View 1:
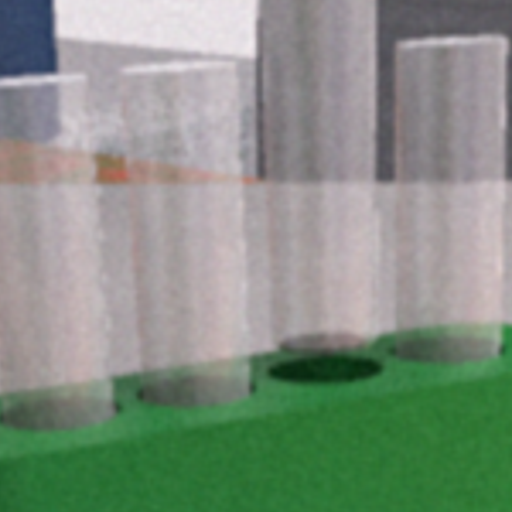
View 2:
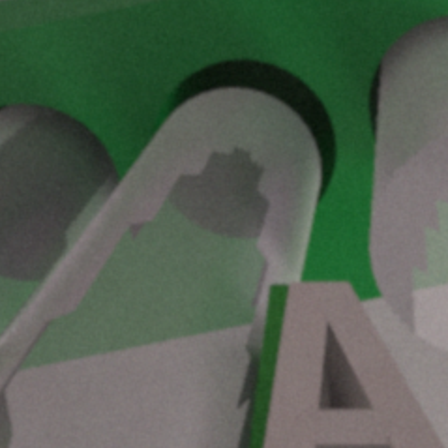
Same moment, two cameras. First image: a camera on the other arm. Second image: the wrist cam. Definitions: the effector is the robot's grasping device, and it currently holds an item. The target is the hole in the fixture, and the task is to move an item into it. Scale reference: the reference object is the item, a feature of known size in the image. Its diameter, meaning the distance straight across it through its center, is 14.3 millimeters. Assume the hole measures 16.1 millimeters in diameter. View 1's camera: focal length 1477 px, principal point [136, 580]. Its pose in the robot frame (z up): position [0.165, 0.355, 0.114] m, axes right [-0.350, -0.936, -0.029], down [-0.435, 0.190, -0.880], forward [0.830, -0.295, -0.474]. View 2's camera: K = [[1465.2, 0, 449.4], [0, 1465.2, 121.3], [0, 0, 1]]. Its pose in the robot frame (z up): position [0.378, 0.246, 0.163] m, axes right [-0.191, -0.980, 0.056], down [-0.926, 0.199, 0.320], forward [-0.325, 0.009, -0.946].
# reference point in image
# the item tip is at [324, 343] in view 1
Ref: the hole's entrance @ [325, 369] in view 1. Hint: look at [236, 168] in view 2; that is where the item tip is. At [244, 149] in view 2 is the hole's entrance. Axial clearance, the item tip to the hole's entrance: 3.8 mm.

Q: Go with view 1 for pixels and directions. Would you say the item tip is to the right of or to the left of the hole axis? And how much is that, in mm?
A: 0.0 mm
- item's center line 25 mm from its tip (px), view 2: [197, 256]
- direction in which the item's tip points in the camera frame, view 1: [0.07, 0.92, 0.37]
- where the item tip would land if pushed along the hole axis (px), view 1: [325, 370]
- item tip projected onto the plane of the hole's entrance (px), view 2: [241, 157]
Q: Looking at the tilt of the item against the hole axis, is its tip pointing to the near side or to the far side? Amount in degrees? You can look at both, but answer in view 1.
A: 0°
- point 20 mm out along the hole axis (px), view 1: [322, 222]
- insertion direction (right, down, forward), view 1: [0.07, 0.92, 0.37]
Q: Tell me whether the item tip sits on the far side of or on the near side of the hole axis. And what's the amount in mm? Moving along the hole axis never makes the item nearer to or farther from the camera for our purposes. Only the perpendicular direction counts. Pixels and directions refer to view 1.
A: 0.8 mm to the near side
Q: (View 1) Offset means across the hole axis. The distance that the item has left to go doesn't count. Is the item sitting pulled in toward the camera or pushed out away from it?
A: Pulled in toward the camera, 0.8 mm.
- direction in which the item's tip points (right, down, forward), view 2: [-0.03, -0.21, 0.98]
